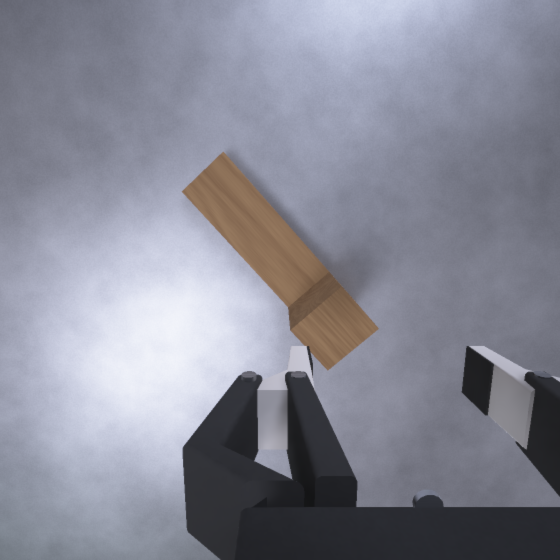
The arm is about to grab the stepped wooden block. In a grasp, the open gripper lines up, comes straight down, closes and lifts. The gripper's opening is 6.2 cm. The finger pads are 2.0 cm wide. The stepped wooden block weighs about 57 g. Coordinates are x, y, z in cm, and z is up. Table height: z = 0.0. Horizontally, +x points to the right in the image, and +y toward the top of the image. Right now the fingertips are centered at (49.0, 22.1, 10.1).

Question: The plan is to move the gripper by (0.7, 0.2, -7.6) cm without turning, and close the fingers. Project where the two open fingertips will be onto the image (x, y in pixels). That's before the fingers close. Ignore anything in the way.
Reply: (310, 312) and (412, 312)

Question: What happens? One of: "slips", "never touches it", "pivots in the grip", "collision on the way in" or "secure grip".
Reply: collision on the way in
